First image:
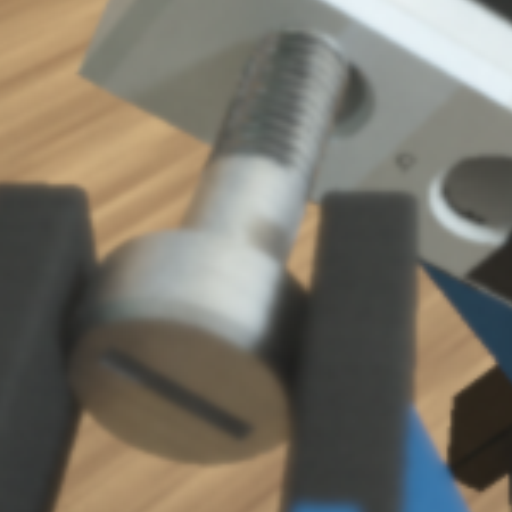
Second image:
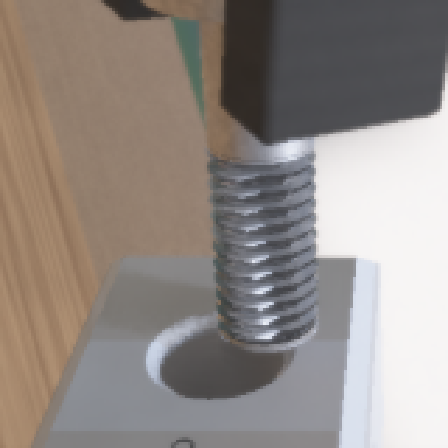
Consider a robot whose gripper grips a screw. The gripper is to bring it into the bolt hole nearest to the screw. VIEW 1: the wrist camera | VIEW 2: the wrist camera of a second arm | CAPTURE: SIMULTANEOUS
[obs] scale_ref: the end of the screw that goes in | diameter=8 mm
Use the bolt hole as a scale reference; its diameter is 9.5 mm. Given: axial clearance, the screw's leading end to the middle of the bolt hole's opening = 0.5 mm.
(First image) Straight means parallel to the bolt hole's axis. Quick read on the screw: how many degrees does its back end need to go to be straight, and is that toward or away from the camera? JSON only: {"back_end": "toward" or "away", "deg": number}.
{"back_end": "away", "deg": 3.1}
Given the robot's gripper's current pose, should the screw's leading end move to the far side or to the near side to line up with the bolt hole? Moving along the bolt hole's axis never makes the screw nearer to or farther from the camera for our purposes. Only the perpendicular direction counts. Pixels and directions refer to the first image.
Far side
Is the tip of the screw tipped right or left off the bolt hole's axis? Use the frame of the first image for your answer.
Right
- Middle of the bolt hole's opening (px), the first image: (306, 95)
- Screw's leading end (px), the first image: (302, 62)
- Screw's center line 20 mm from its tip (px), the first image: (233, 244)
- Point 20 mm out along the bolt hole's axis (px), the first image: (260, 292)
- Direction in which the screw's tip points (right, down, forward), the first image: [0.15, -0.56, 0.82]
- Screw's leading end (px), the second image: (269, 328)
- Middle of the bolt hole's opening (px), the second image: (221, 352)
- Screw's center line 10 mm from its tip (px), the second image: (264, 211)
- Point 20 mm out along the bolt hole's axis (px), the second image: (194, 114)
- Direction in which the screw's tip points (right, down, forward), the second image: [-0.02, 0.91, 0.42]
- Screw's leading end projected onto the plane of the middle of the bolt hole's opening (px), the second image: (269, 333)
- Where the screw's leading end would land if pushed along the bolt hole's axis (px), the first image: (303, 57)
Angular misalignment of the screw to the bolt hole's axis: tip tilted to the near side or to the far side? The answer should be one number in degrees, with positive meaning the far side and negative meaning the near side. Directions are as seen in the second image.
-5.1
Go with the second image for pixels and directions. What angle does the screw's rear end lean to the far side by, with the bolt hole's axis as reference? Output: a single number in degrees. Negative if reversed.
5.1
